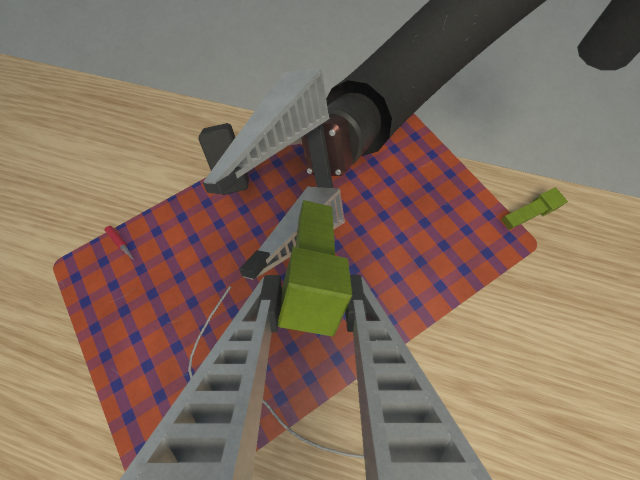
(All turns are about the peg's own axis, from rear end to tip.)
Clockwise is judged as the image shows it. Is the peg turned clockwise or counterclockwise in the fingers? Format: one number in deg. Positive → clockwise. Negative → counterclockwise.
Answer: 15
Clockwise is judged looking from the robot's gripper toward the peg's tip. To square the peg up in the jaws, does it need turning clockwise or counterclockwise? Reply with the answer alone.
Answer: counterclockwise
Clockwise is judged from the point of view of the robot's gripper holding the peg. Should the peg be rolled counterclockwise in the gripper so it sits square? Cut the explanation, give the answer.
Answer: yes
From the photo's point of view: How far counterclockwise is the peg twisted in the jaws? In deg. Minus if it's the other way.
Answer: -15
